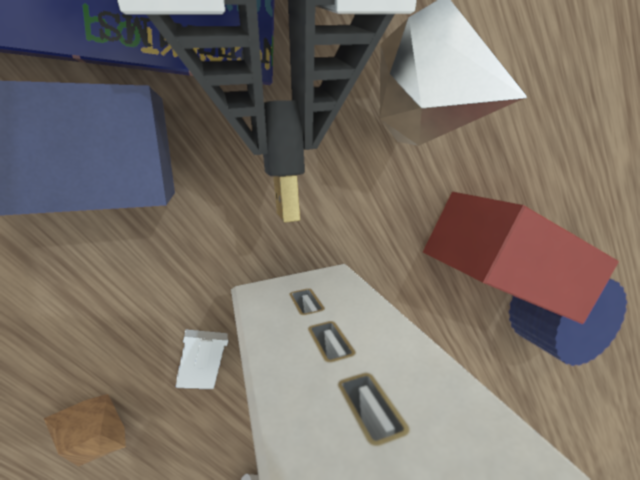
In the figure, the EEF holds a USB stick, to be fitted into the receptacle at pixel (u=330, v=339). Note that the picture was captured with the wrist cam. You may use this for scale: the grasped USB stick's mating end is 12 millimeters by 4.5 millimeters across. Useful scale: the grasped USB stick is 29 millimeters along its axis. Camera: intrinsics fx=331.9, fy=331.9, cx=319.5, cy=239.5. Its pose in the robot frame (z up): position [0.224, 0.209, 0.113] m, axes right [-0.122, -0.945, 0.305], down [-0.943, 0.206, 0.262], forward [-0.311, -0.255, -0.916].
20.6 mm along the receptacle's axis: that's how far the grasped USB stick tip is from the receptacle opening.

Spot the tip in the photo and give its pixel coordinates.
(287, 217)

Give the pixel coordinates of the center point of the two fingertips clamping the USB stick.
(281, 141)

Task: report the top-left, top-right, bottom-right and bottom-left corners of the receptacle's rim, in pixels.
(310, 327), (331, 322), (353, 353), (328, 360)

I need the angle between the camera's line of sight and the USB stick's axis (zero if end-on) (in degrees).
77

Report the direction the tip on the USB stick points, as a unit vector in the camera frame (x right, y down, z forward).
[0.05, 0.96, 0.29]

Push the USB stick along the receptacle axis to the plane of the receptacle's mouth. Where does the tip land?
(296, 284)

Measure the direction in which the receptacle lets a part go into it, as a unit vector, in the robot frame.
[-1.00, 0.04, 0.00]

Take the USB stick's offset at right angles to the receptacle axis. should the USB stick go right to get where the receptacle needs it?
yes

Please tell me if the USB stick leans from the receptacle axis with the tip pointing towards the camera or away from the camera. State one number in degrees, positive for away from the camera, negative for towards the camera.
-1

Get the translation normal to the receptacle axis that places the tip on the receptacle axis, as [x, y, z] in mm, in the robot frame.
[0.0, 0.0, 30.7]

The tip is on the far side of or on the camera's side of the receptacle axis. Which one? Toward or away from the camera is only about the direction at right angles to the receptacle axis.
far side

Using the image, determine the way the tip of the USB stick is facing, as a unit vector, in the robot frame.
[-1.00, 0.07, 0.00]
